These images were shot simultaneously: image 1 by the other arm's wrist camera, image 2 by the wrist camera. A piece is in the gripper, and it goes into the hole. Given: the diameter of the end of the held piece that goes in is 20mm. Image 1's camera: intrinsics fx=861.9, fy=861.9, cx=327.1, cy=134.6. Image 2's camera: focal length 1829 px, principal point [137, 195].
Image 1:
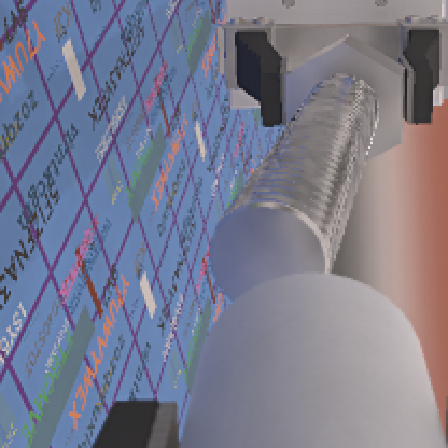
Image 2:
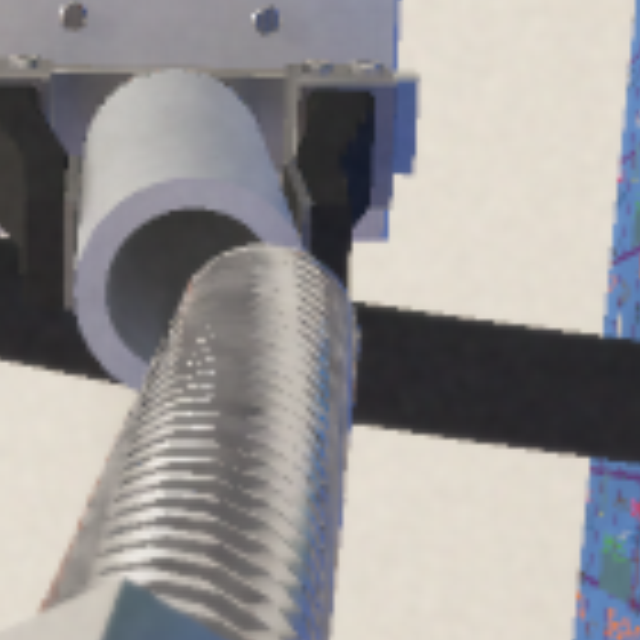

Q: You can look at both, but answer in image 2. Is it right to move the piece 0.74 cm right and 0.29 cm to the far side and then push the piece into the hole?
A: Not yet. That move goes the wrong way. Tilt the piece's back end 9° right and 3° to the far side, pivoting on its tip. Move the piece 0.74 cm left and 0.29 cm to the far side. Then push it straight in.
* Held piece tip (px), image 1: [267, 261]
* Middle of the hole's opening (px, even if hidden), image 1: [312, 377]
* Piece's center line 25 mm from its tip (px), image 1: [295, 206]
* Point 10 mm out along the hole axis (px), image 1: [311, 339]
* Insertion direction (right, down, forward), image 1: [0.03, 0.25, -0.97]
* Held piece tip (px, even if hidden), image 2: [266, 330]
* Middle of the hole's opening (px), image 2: [192, 292]
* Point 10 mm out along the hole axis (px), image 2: [196, 318]
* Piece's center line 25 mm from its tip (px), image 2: [245, 409]
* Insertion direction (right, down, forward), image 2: [-0.01, -0.24, 0.97]
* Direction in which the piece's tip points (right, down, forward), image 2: [0.15, -0.23, 0.96]
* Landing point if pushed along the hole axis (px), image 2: [248, 258]
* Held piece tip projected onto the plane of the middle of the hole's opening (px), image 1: [258, 347]

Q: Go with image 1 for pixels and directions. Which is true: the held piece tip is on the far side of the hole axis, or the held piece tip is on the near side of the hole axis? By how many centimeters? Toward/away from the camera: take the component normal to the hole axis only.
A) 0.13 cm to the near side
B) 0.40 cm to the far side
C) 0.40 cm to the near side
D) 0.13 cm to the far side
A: C

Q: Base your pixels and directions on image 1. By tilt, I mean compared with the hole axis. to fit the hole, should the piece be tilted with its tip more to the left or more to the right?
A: right

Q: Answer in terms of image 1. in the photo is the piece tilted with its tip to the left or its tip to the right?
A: left
